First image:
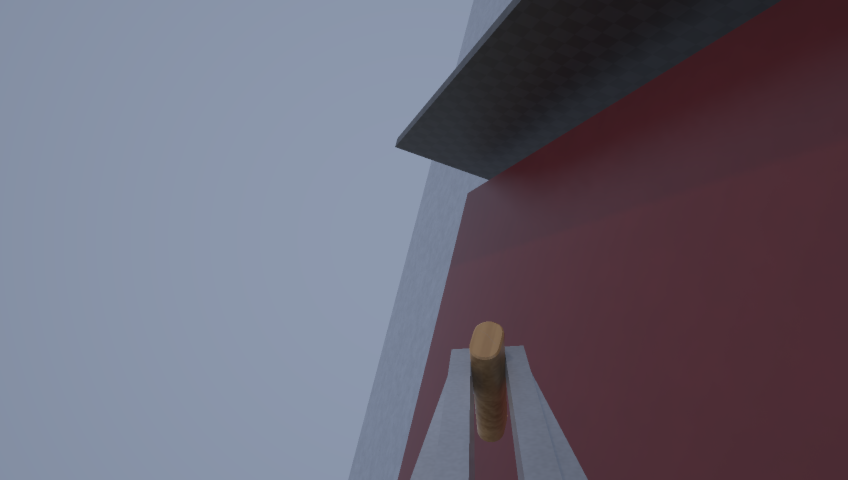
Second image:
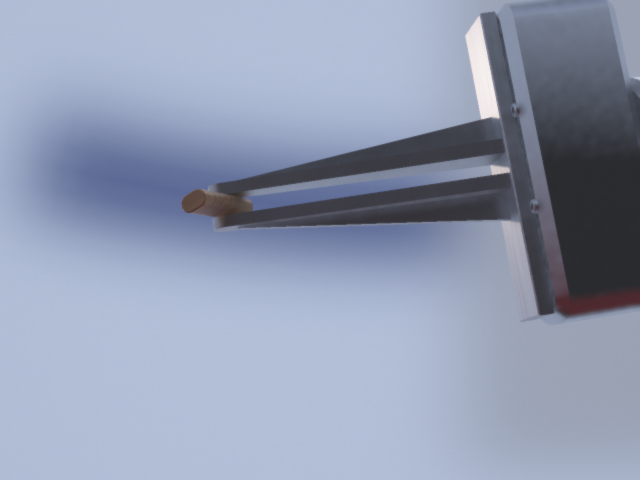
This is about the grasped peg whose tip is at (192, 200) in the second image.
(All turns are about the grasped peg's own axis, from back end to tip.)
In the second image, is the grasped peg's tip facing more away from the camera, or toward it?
Toward
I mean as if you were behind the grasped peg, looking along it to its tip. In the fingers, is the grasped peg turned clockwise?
Yes
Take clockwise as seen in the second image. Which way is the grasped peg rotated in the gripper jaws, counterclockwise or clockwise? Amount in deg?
16 degrees counterclockwise
